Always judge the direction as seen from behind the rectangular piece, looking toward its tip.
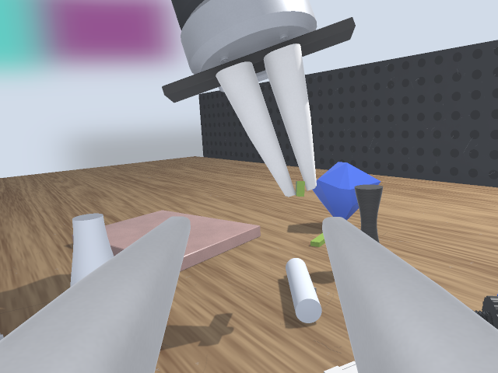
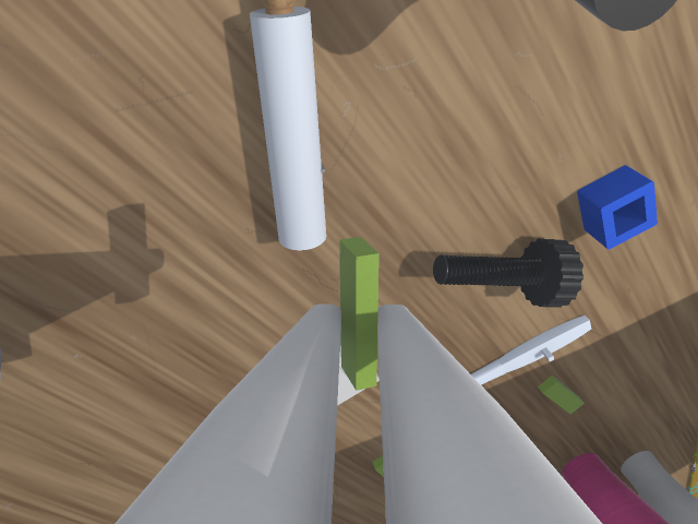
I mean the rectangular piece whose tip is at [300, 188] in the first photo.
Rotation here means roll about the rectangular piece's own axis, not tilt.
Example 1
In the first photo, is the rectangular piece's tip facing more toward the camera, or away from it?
toward
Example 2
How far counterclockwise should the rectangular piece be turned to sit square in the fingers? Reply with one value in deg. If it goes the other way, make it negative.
-21
